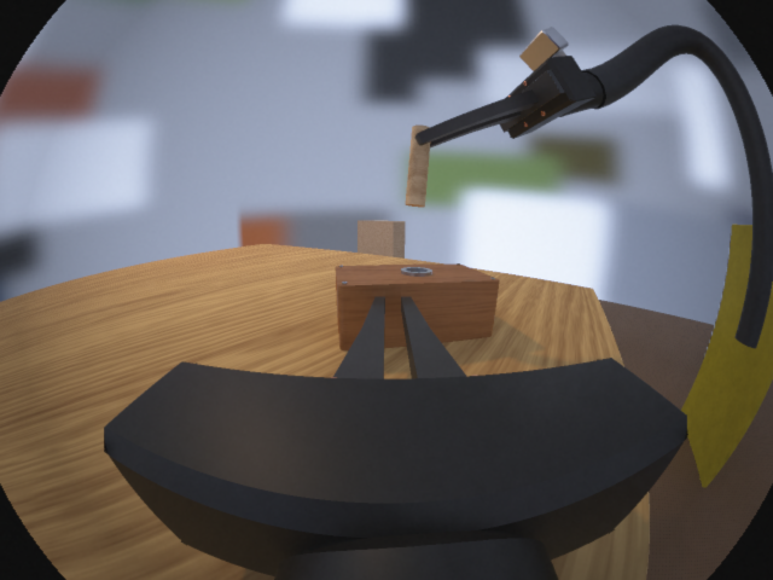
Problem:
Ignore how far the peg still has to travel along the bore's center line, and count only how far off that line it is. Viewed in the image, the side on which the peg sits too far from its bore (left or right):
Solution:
Left
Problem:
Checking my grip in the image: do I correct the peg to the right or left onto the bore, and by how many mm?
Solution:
Right, 2.9 mm
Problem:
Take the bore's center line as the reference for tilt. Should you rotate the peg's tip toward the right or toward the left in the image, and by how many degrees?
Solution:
Toward the right, 4°
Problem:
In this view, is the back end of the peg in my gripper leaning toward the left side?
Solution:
No
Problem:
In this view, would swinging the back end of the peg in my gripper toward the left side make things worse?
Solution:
No
